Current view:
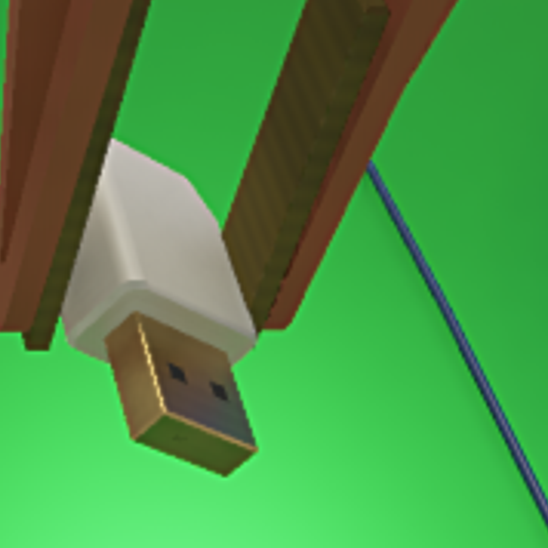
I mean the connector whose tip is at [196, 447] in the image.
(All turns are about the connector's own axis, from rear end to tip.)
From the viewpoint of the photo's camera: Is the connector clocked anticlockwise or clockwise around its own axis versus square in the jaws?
clockwise
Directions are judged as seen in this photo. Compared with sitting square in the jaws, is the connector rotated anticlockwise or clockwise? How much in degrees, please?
clockwise, 29 degrees
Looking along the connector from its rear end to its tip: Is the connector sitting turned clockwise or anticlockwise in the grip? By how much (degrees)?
anticlockwise, 29 degrees
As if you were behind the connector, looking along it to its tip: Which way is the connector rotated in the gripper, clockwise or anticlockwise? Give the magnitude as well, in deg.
anticlockwise, 29 degrees
